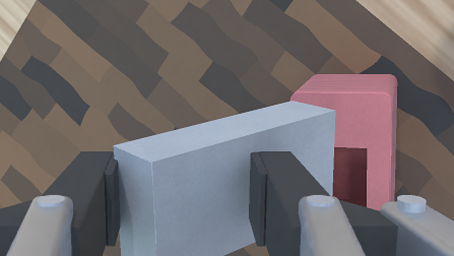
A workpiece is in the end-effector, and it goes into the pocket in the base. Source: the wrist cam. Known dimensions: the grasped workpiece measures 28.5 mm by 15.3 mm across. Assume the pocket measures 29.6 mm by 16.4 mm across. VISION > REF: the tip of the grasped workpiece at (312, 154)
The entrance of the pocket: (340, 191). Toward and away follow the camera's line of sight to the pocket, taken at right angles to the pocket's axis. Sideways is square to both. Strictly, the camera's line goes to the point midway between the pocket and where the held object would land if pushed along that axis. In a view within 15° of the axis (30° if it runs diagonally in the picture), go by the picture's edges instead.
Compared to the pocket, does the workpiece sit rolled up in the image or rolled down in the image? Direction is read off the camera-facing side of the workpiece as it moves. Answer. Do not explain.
down
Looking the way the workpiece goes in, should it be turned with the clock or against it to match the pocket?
Against it
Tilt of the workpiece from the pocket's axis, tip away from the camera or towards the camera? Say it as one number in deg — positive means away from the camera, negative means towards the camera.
-14.7
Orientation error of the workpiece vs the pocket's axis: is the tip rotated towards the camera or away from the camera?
towards
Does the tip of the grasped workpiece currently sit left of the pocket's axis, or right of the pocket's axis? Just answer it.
left
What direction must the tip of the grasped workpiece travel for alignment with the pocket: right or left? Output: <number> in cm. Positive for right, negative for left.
1.22
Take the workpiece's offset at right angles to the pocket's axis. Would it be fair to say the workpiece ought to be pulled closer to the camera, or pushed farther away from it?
pushed
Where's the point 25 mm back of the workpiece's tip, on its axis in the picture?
(247, 175)
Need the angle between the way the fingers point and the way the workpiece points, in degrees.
52.2°
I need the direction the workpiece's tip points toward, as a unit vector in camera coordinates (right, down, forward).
[0.79, -0.20, 0.58]
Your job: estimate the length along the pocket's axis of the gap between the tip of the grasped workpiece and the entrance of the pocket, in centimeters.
2.58 cm
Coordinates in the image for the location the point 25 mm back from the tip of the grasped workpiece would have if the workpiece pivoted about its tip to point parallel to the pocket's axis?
(294, 181)
